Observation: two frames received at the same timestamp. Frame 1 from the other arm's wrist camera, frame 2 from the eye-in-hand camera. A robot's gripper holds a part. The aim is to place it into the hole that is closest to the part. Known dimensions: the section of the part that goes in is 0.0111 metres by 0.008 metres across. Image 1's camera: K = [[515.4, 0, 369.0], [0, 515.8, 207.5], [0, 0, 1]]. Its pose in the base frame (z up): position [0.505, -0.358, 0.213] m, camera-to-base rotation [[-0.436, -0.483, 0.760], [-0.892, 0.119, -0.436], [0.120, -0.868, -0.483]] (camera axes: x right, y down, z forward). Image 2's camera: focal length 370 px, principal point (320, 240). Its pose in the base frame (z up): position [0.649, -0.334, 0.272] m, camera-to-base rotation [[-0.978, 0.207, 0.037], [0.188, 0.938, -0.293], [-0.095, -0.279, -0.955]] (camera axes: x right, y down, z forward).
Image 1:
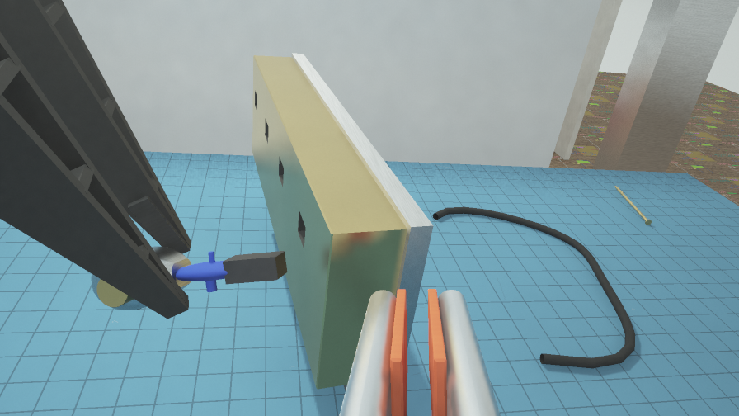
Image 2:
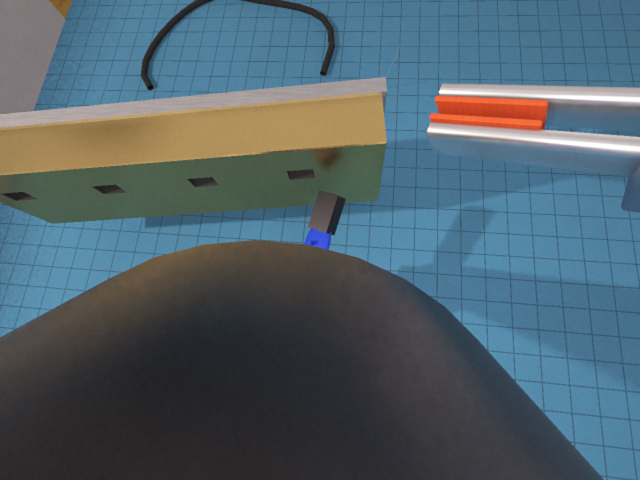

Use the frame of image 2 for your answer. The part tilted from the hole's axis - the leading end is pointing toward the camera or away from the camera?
Toward
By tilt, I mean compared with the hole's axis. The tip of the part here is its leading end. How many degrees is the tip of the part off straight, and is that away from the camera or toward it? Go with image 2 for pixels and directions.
19°, toward the camera
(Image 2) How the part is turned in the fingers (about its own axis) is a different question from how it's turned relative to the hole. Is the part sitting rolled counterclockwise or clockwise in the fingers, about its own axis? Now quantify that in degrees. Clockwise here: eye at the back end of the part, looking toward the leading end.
Counterclockwise, 34°
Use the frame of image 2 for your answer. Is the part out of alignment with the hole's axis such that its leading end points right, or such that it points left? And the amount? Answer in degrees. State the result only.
Right, 20°
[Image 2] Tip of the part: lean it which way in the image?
Left
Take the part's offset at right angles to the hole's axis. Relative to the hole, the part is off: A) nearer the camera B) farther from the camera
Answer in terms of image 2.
B
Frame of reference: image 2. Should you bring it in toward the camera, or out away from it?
In toward the camera
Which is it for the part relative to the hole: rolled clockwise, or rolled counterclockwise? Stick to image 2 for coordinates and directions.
Counterclockwise
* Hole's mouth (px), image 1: (301, 229)
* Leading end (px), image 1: (281, 264)
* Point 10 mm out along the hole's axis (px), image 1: (274, 231)
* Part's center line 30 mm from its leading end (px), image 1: (200, 271)
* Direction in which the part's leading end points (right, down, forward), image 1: [0.98, -0.10, -0.15]
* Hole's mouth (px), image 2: (301, 174)
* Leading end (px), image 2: (332, 194)
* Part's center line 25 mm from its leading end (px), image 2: (317, 243)
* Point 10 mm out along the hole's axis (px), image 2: (301, 193)
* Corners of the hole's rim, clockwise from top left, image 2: (286, 171), (312, 169), (314, 177), (290, 179)
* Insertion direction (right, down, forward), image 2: [-0.04, -0.96, 0.28]
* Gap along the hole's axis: 10 mm
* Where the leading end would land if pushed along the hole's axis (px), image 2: (331, 176)
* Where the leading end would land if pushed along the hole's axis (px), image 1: (308, 262)
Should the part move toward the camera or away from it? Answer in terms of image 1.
away
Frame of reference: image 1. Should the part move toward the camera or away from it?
away
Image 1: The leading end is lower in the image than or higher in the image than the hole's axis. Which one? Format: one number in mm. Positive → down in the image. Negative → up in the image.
12
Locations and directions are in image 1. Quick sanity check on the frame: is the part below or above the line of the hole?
Below
